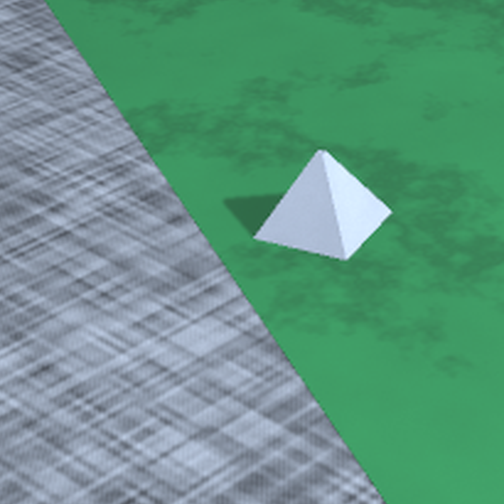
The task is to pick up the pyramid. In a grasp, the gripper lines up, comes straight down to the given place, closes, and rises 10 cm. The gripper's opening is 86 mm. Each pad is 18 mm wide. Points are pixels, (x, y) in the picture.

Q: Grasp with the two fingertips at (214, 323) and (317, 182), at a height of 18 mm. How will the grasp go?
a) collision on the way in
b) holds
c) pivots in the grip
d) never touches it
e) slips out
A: a
